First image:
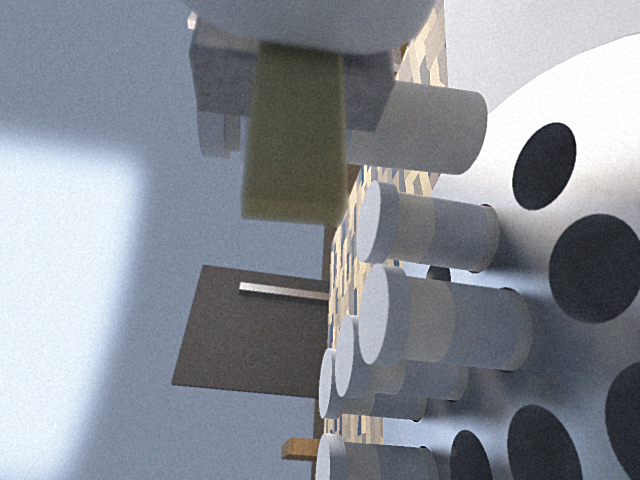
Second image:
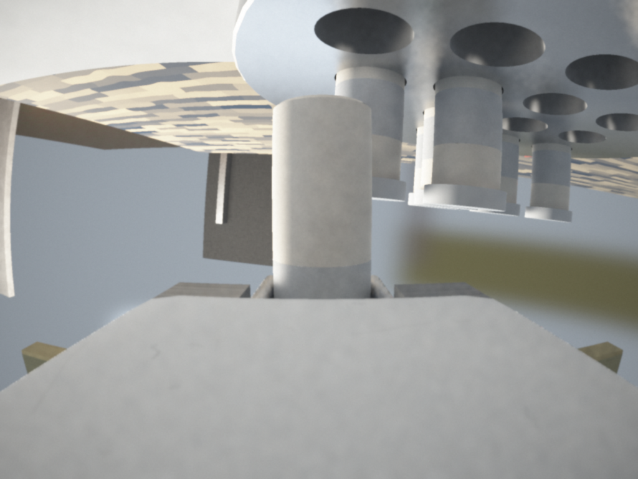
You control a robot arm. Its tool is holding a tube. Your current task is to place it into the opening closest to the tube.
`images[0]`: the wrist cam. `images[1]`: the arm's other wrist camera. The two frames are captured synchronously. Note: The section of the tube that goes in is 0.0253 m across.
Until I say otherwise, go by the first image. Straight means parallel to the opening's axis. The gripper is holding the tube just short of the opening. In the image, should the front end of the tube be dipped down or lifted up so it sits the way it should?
down
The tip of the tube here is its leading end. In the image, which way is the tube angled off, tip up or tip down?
Tip up
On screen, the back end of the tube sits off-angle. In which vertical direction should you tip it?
Up
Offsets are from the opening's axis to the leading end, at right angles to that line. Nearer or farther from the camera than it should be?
farther
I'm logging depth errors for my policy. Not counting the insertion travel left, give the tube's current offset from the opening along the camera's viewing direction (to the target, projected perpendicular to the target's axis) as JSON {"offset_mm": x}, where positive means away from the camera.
{"offset_mm": 8.3}
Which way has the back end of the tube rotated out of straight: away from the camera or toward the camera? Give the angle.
Toward the camera, 3°
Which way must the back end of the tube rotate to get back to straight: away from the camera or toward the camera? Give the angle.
Away from the camera, 3°
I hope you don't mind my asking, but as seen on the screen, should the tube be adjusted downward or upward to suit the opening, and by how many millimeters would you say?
Downward, 5.2 mm
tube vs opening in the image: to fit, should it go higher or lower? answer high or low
low
